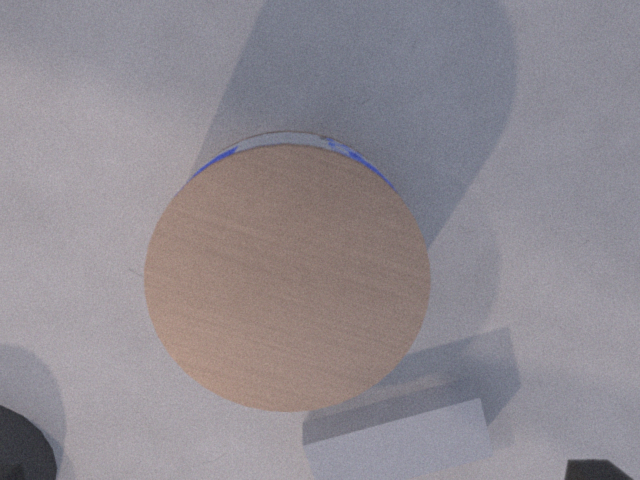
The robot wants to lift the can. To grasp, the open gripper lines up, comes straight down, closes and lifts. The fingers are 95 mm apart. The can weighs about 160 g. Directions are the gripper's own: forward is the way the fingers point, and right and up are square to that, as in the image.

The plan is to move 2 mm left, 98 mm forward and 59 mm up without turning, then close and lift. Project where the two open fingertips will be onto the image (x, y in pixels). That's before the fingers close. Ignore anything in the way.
(138, 91) and (447, 96)

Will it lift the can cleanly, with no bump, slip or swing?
No
